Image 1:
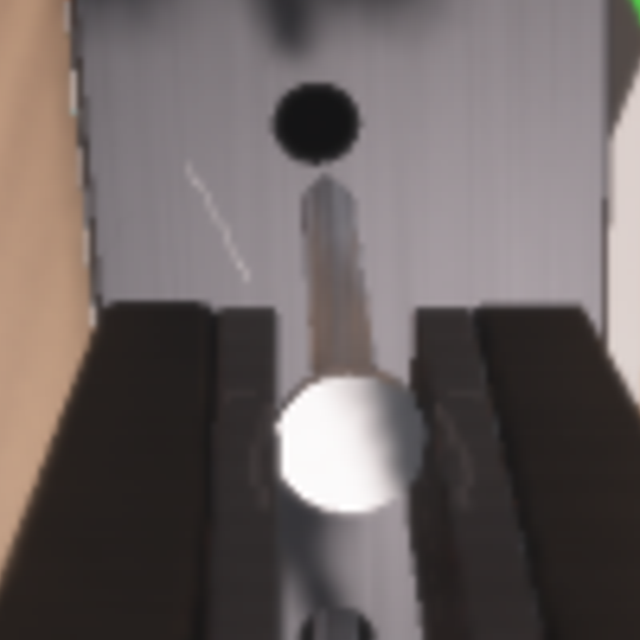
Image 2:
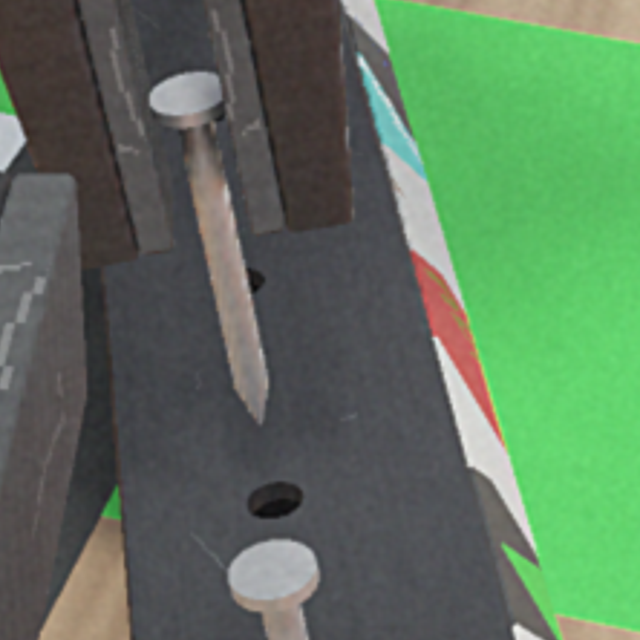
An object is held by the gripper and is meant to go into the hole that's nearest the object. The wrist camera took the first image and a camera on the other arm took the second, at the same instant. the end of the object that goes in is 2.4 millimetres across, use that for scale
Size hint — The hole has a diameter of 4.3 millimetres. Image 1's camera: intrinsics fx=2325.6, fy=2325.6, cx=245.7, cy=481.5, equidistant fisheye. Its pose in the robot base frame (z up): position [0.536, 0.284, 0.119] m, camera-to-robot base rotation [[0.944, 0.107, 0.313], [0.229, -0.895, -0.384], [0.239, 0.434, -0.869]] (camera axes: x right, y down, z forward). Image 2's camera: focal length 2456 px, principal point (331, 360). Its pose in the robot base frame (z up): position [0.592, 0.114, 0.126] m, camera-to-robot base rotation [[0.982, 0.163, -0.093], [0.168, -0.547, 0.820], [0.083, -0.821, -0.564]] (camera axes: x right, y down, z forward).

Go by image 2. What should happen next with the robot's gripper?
It's lined up and straight, so push it straight in.
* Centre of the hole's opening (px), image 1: (316, 123)
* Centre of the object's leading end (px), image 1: (324, 177)
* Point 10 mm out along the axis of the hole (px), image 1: (322, 193)
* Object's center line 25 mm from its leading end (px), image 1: (348, 410)
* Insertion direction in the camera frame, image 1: [0.00, -0.46, 0.89]
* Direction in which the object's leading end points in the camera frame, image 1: [0.00, -0.46, 0.89]
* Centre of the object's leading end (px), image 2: (260, 423)
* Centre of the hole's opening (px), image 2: (274, 500)
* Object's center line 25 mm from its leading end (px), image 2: (196, 129)
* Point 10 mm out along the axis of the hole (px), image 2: (251, 394)
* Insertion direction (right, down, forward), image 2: [0.16, 0.80, 0.58]
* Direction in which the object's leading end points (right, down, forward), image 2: [0.15, 0.80, 0.58]
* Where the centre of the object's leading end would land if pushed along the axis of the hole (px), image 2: (277, 501)
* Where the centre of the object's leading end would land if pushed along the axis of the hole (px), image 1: (320, 126)

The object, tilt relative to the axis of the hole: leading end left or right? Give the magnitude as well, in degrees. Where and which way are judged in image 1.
0°

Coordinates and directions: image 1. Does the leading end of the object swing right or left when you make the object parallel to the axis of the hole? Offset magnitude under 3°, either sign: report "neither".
neither
